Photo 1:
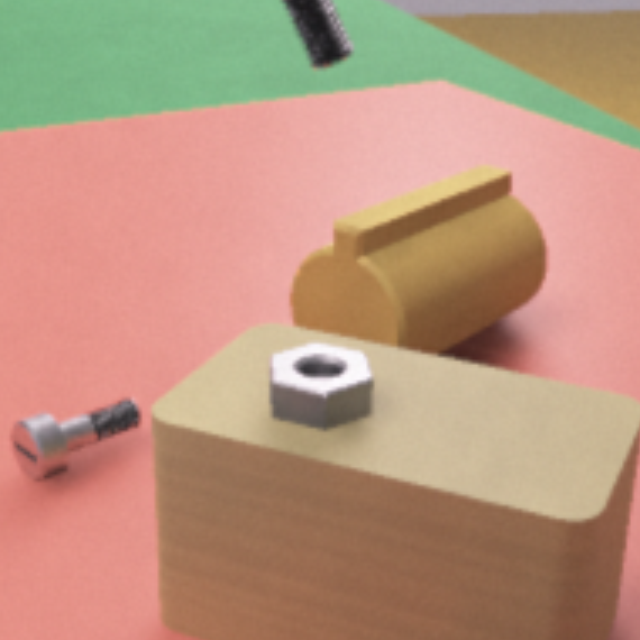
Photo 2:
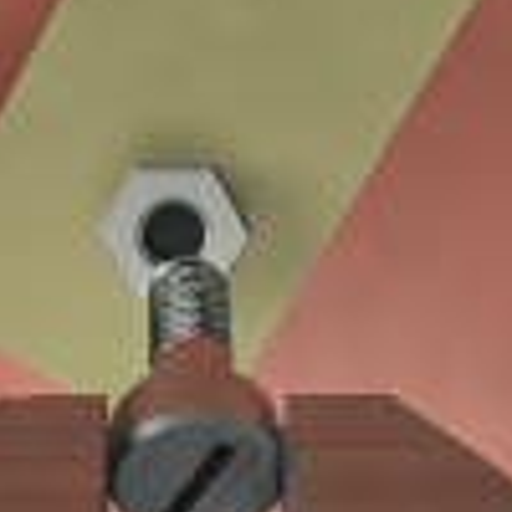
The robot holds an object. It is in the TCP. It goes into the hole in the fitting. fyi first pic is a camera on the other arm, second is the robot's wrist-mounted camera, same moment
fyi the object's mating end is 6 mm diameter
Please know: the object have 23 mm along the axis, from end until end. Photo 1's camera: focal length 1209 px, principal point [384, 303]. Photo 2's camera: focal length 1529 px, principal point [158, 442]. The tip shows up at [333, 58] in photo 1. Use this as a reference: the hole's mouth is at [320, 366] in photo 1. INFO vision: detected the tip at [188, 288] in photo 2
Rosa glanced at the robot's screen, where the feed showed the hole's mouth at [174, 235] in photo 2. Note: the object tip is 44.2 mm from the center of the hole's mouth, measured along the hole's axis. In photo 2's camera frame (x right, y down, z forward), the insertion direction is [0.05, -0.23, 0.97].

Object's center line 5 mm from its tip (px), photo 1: [317, 22]
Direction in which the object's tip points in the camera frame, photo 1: [0.39, 0.80, 0.47]
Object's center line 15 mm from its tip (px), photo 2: [193, 411]
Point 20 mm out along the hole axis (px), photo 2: [165, 258]
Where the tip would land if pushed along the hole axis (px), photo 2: [201, 230]
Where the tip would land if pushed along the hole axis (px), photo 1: [326, 375]

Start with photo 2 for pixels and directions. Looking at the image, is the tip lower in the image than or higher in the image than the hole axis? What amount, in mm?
0.5 mm higher

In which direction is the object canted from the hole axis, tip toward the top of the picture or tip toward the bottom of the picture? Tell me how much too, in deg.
26 degrees up

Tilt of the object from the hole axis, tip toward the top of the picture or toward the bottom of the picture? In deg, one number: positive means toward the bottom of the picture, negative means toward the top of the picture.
-26

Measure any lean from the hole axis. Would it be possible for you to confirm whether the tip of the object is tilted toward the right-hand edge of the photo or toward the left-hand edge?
It is tilted toward the left-hand edge.

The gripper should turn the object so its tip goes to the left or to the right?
So the tip goes to the right.

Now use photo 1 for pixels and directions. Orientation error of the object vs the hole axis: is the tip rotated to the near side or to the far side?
Far side

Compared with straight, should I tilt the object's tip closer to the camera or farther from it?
Closer to the camera.
